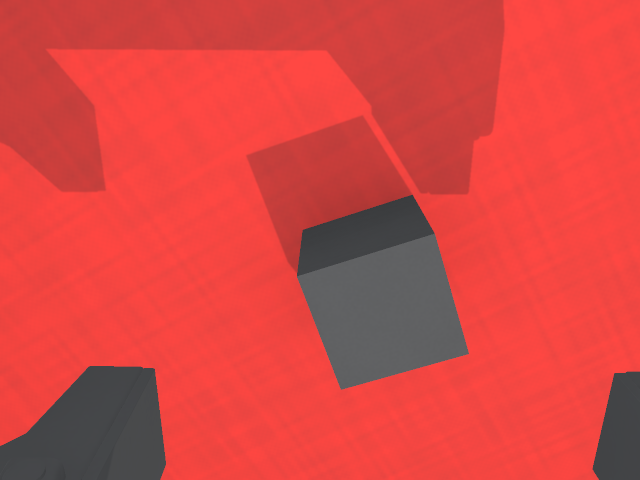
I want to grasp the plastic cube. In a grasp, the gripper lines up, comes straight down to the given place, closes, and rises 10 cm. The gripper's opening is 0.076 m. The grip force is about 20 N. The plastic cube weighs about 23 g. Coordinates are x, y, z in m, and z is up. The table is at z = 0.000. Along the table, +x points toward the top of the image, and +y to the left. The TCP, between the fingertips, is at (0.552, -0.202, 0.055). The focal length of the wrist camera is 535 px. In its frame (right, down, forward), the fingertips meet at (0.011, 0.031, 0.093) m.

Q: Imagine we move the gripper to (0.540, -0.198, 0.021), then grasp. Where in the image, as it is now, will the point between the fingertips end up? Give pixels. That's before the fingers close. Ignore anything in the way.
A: (349, 367)

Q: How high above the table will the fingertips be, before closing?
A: 0.021 m

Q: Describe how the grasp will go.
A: It's held firmly, and lifts cleanly.
